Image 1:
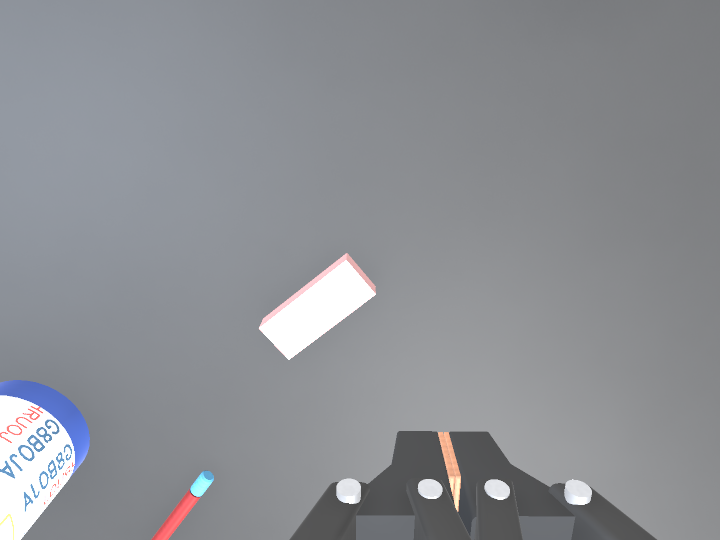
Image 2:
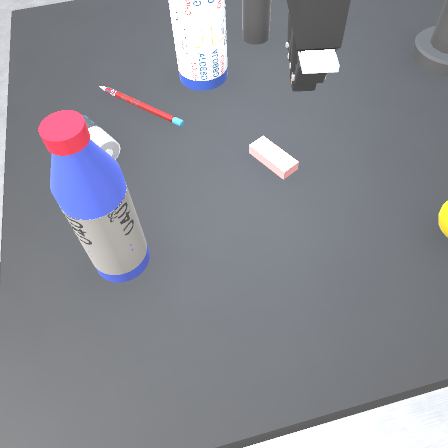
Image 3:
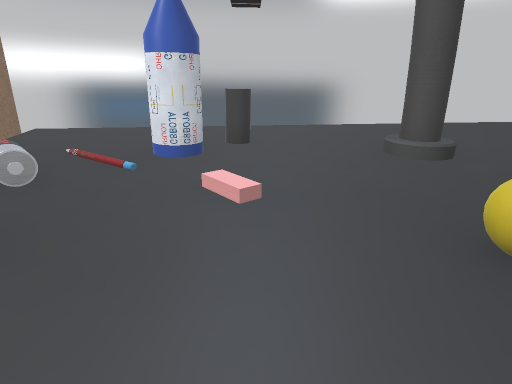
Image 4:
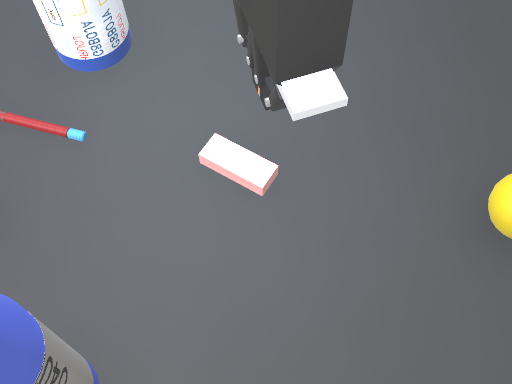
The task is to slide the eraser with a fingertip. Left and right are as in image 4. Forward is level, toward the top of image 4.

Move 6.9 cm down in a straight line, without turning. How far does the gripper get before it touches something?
All the way
